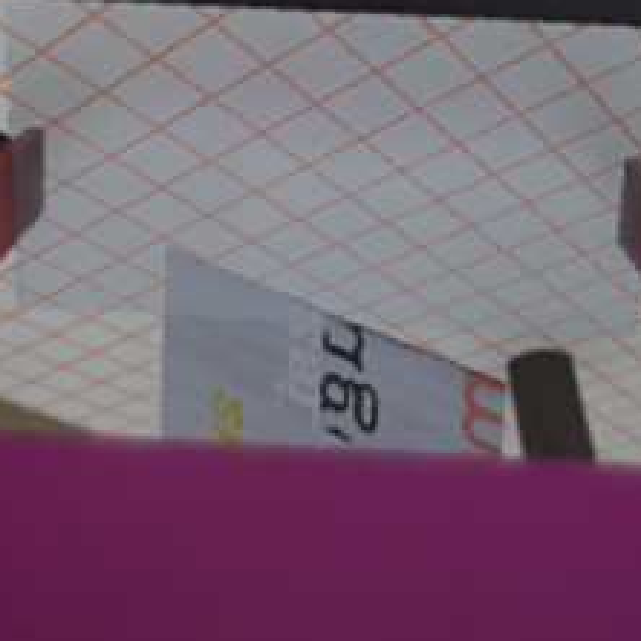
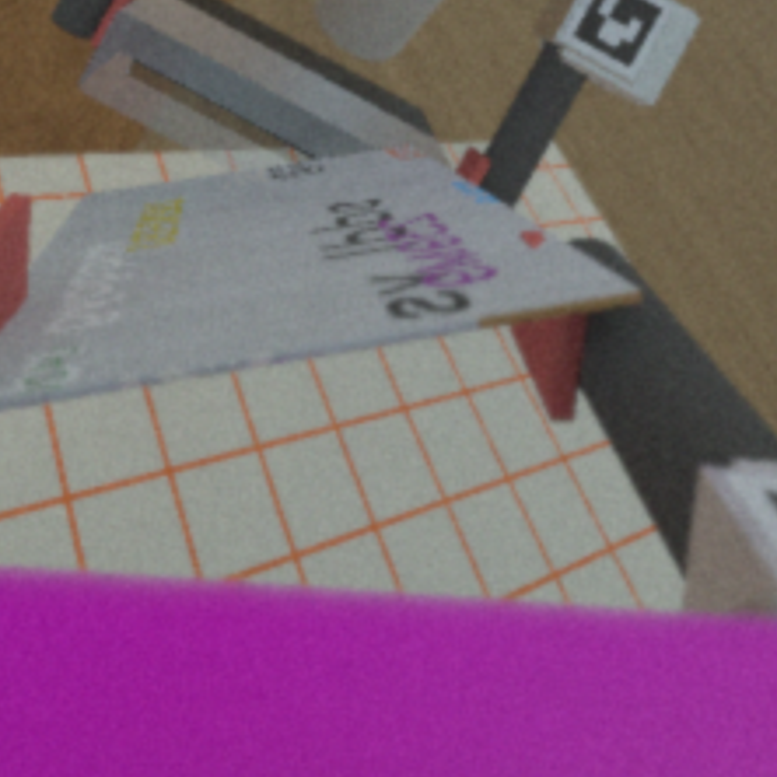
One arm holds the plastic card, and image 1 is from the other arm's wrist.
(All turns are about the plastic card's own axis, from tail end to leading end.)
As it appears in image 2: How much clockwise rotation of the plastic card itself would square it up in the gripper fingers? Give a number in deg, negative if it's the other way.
12
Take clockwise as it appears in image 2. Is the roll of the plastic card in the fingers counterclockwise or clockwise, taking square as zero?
counterclockwise
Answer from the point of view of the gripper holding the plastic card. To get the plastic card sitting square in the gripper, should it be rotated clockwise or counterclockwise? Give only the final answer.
clockwise
